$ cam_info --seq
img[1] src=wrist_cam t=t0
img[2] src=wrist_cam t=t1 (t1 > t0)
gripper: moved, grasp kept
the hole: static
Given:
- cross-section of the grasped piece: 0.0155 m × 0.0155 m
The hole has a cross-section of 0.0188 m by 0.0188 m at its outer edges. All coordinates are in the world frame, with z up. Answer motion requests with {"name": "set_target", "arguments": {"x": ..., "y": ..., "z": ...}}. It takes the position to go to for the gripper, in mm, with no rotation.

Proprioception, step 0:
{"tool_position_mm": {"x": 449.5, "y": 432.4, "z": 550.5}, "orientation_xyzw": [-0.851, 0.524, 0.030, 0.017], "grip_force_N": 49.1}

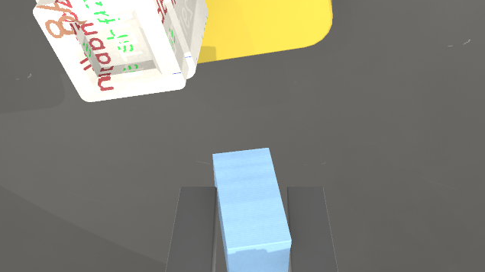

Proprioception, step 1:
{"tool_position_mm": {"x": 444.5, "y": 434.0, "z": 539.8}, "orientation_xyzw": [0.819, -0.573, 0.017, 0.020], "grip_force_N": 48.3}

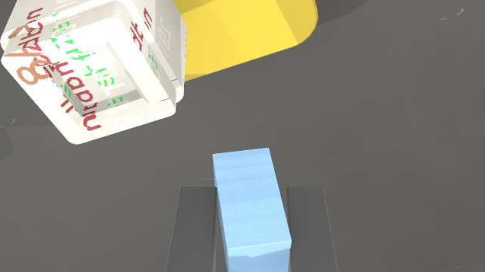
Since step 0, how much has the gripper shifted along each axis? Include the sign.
{"x": -5.0, "y": 1.6, "z": -10.7}

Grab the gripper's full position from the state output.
{"x": 444.5, "y": 434.0, "z": 539.8}

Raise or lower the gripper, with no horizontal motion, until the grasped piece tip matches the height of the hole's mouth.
{"name": "set_target", "arguments": {"x": 444.5, "y": 434.0, "z": 529.7}}

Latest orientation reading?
[0.819, -0.573, 0.017, 0.020]

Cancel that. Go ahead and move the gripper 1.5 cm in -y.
{"name": "set_target", "arguments": {"x": 444.5, "y": 419.0, "z": 539.8}}
